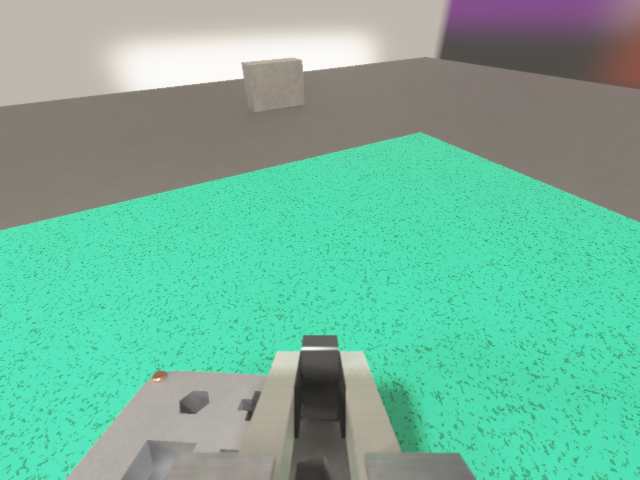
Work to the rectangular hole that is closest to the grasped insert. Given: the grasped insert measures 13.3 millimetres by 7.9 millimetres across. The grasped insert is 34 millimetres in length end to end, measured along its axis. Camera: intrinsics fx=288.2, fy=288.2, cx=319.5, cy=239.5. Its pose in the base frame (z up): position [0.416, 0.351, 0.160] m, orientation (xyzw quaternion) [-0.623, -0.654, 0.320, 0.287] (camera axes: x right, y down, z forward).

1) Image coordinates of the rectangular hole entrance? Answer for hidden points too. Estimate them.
(320, 408)
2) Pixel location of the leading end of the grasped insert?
(320, 411)
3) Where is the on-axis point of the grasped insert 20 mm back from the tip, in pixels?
(320, 371)
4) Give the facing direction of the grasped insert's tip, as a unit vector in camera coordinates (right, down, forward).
[0.00, 0.95, 0.31]
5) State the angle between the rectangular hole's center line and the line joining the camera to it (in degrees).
42
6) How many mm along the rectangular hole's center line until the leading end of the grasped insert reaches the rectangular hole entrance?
1.1 mm
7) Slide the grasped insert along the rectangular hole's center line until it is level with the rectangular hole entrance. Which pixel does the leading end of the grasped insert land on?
(320, 413)
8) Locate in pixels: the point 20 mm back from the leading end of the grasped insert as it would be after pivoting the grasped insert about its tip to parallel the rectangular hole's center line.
(320, 371)
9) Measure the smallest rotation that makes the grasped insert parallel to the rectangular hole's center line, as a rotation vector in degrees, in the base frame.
[0, 0, 0]
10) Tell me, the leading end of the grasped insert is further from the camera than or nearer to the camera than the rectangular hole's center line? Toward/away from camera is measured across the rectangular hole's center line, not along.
nearer
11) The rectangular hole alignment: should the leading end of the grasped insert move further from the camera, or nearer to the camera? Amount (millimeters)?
2.2 mm further
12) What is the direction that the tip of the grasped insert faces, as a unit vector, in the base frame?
[0.36, 0.00, -0.93]
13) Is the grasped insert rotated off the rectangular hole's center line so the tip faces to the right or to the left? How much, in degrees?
0°
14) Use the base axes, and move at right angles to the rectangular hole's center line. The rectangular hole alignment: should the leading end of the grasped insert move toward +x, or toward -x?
-x
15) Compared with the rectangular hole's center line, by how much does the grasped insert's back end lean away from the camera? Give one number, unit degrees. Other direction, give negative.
0
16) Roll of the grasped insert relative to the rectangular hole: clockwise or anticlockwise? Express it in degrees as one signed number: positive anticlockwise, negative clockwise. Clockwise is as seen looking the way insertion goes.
4
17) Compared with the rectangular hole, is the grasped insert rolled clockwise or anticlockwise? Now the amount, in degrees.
4° anticlockwise
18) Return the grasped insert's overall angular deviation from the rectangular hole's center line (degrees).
0
